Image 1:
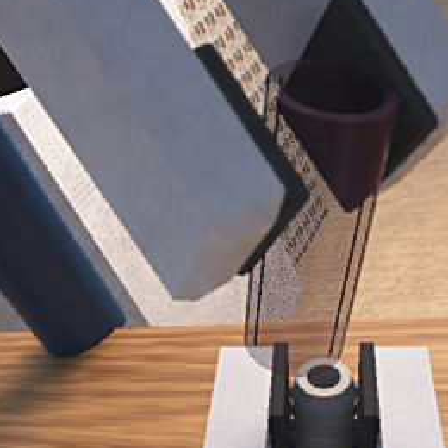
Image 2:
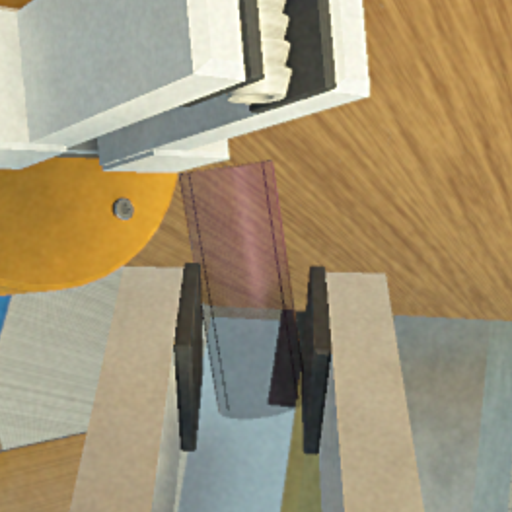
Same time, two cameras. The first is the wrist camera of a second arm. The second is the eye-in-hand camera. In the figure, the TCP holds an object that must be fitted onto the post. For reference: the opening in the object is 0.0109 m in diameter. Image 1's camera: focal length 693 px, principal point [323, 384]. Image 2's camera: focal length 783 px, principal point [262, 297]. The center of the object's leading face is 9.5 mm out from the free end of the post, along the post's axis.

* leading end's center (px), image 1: [293, 342]
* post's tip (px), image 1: [323, 376]
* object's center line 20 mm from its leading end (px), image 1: [312, 219]
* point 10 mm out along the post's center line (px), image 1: [323, 326]
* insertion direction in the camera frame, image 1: [0.00, 0.70, 0.72]
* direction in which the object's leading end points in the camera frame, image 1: [-0.14, 0.67, 0.72]
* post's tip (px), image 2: [256, 98]
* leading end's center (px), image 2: [225, 166]
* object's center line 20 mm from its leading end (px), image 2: [247, 302]
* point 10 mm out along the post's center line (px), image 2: [260, 168]
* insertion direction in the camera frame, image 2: [-0.06, -1.00, -0.06]
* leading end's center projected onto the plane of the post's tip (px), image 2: [221, 99]
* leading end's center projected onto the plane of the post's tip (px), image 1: [295, 389]

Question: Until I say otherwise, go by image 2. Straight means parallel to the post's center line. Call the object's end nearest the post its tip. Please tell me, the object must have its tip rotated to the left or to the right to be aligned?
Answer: To the right.

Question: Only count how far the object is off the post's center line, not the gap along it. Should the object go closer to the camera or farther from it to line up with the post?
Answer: Farther

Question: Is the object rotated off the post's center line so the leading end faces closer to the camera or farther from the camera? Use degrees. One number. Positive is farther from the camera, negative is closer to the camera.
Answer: -6

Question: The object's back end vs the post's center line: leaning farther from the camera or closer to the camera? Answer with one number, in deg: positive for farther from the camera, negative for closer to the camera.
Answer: 6

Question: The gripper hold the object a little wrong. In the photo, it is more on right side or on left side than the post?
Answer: Left side

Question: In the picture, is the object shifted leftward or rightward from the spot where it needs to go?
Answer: It's shifted leftward.

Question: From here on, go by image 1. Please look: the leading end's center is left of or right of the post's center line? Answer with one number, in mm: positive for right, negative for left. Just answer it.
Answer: -4

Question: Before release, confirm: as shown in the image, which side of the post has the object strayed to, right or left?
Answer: Left

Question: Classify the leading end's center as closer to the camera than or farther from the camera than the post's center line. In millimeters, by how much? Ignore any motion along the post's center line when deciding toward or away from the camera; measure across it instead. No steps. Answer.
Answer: 3 mm closer

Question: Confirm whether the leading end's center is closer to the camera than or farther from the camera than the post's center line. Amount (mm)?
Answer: 3 mm closer
